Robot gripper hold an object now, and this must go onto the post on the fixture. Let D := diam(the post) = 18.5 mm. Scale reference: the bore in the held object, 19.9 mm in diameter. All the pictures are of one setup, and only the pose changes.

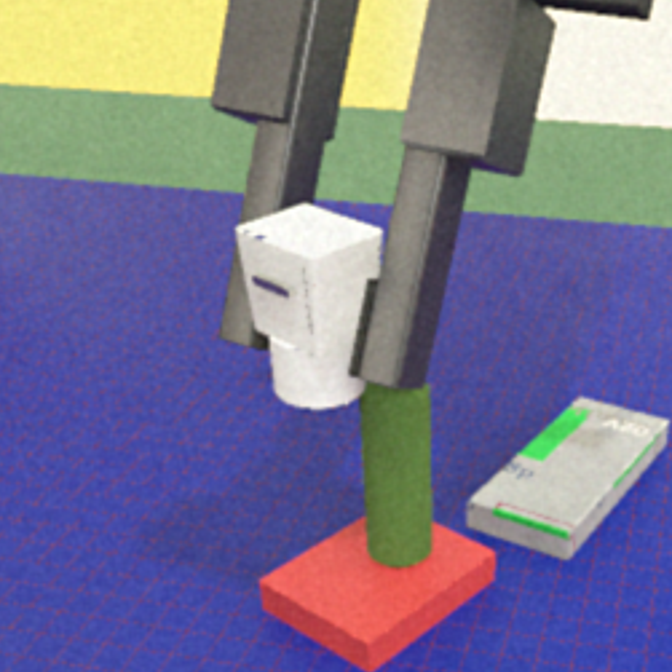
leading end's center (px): (320, 386)
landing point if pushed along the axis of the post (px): (320, 388)

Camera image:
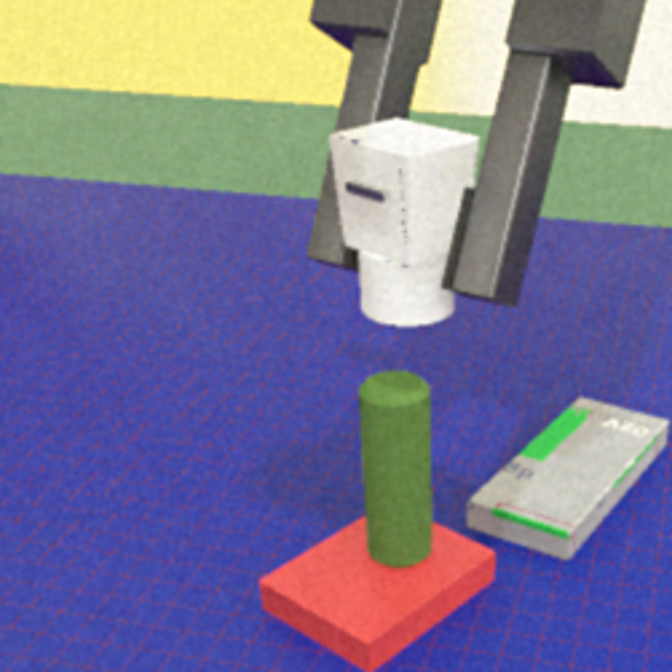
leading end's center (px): (408, 307)
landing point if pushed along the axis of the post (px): (410, 384)

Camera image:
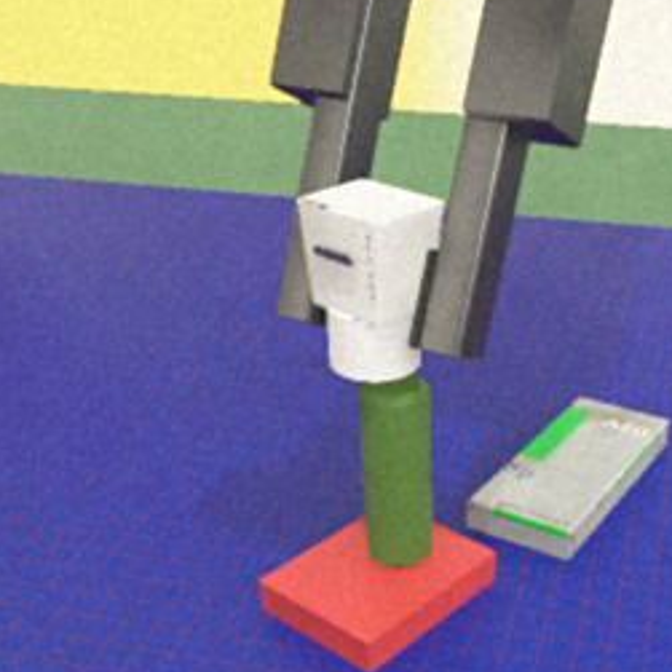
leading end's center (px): (375, 361)
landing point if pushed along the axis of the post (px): (376, 384)

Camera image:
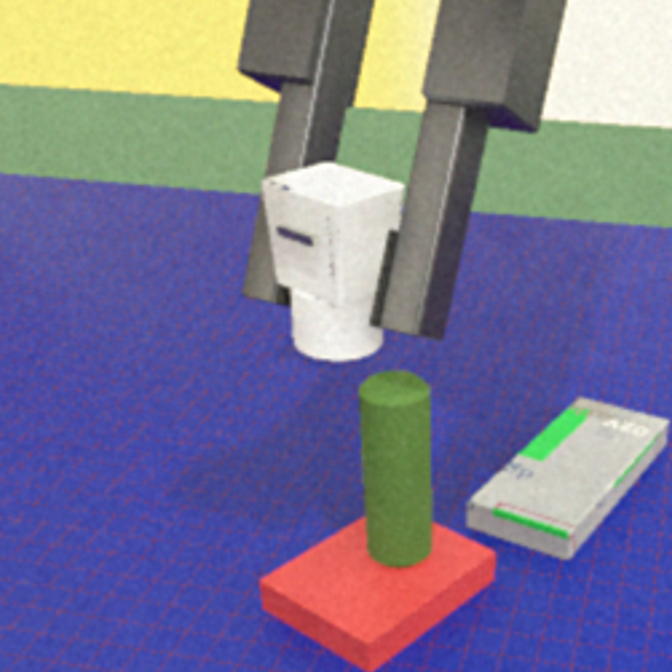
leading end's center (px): (338, 341)
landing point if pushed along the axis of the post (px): (340, 369)

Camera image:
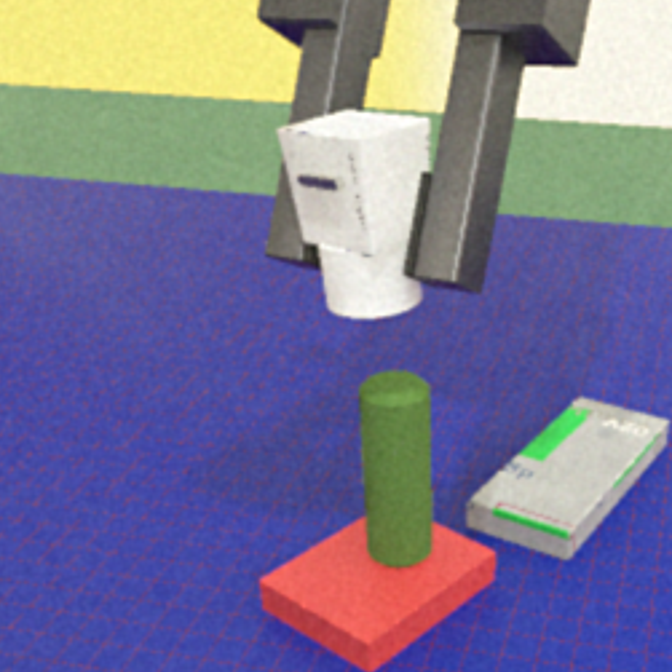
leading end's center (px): (375, 301)
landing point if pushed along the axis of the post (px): (379, 391)

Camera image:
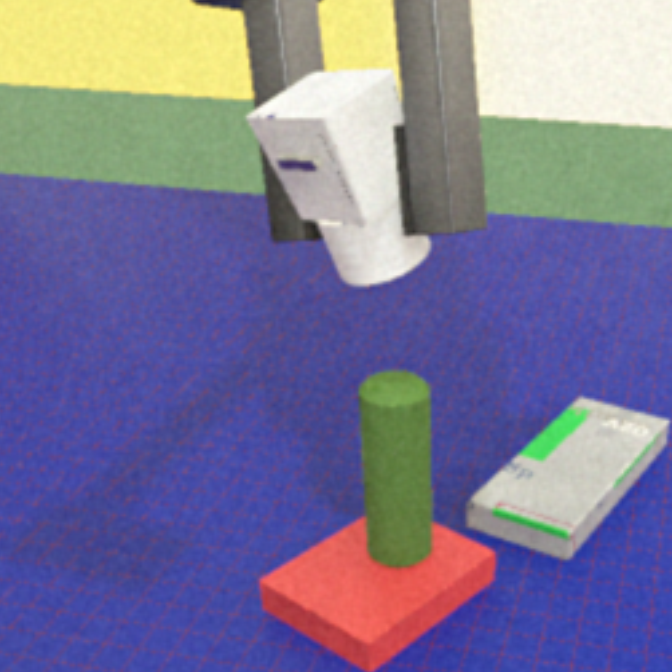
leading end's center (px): (385, 260)
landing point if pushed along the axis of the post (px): (389, 385)

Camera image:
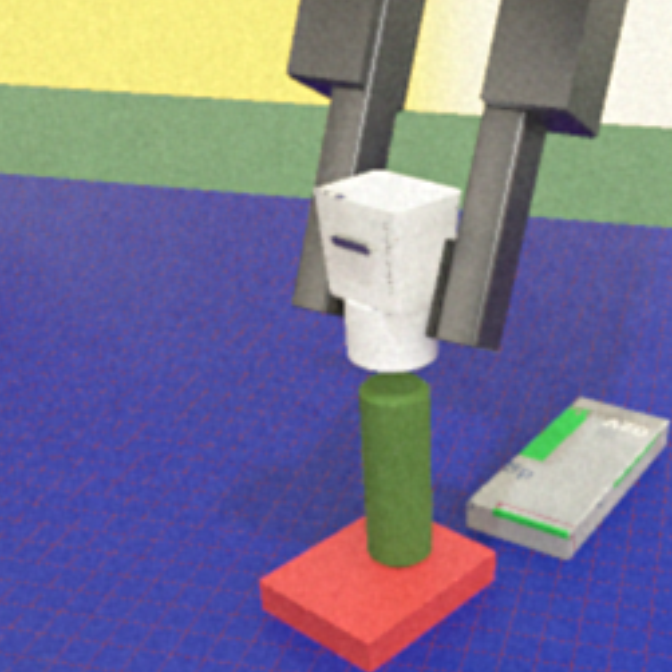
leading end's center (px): (393, 352)
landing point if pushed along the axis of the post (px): (394, 382)

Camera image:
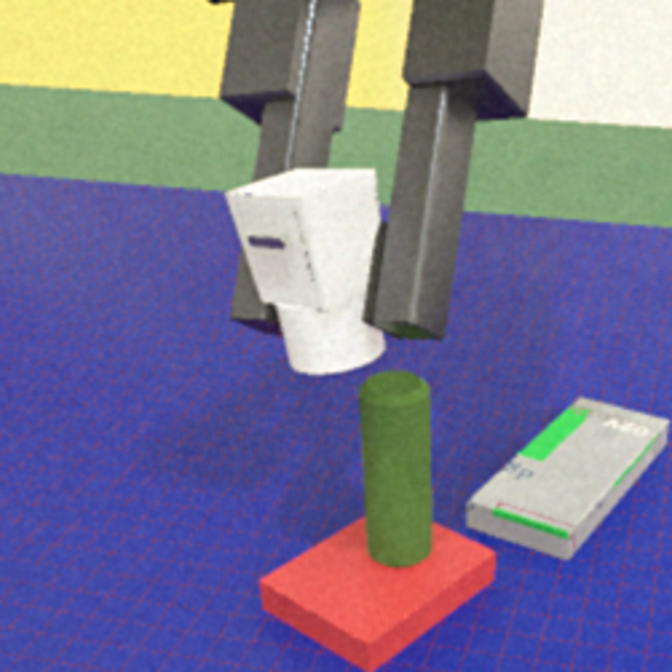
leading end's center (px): (338, 355)
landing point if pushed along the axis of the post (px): (341, 406)
